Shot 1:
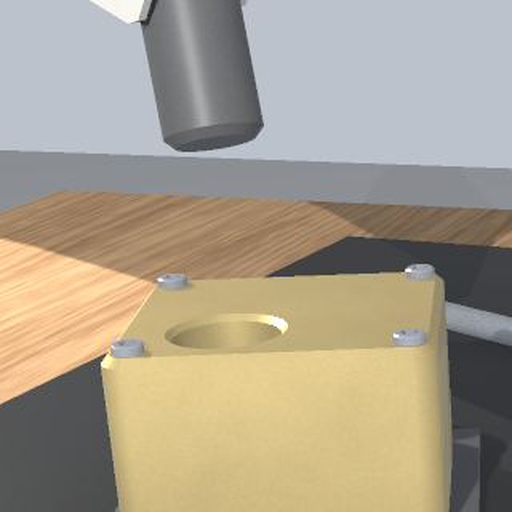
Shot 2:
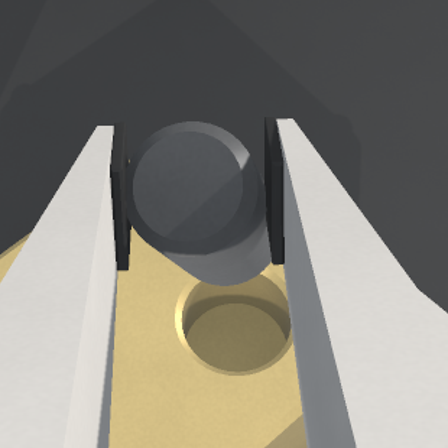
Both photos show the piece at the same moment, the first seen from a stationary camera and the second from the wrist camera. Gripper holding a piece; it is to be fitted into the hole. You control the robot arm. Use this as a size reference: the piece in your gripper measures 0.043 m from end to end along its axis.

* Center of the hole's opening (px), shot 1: [226, 330]
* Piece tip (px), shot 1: [215, 143]
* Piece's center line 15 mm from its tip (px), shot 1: [201, 70]
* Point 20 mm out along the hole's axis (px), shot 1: [217, 237]
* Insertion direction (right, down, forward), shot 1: [0.03, 0.94, 0.35]
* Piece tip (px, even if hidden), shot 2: [226, 230]
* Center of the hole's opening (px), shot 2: [236, 316]
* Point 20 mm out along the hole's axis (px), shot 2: [237, 275]
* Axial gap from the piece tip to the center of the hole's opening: 39 mm
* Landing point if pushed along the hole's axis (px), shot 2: [225, 316]
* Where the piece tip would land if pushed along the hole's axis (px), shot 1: [234, 327]

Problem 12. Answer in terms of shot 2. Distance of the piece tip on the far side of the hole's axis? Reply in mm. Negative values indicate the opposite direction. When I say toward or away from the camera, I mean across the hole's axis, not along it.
0

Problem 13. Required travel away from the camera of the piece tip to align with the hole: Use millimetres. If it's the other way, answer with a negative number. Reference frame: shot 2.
0

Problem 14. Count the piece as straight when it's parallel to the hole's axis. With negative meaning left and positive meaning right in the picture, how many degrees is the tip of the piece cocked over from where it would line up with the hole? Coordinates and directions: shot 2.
8°

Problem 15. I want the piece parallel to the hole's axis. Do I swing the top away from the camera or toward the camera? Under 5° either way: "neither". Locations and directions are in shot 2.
Away

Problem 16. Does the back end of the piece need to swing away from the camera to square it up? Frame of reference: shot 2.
Yes
